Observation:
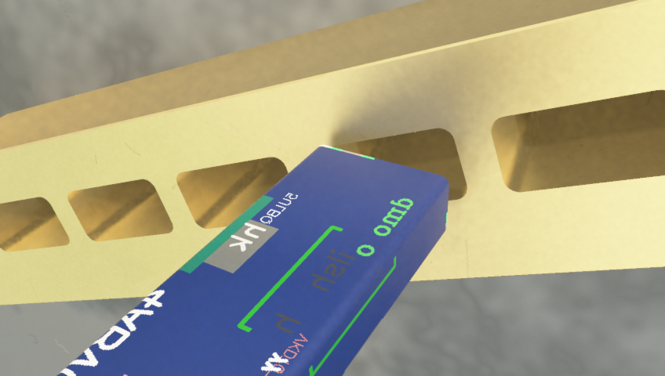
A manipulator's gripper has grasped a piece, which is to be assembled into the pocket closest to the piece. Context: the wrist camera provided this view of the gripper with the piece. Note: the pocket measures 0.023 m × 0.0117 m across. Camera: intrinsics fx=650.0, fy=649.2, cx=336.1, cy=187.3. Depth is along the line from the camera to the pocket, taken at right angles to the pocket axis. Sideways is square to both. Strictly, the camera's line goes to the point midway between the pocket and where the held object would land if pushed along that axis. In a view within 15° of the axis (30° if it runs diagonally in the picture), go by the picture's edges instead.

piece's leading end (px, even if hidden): (382, 185)
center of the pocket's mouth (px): (387, 173)
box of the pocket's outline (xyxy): [309, 125, 470, 214]
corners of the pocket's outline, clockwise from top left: (309, 150), (450, 125), (470, 198), (333, 214)
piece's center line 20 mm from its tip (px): (310, 265)
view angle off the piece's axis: 43°
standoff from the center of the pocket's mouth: 3.1 mm
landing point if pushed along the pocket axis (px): (389, 175)
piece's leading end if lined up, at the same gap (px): (381, 182)

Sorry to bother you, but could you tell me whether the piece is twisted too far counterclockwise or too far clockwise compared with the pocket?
Clockwise

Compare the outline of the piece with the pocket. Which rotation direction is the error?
Clockwise

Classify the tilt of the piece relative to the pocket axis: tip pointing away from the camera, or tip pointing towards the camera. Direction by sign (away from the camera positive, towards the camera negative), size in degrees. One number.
-8

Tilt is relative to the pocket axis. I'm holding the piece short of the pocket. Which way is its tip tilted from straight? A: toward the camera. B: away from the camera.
A

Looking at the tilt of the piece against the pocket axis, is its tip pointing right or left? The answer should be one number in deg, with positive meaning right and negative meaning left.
6

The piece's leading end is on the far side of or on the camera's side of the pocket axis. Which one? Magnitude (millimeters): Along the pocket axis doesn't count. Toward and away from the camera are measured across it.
0.2 mm to the far side

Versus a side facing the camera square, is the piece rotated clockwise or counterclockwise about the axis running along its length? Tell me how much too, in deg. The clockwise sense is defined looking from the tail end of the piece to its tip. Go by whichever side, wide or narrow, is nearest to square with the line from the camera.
34° counterclockwise
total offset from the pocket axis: 0.5 mm
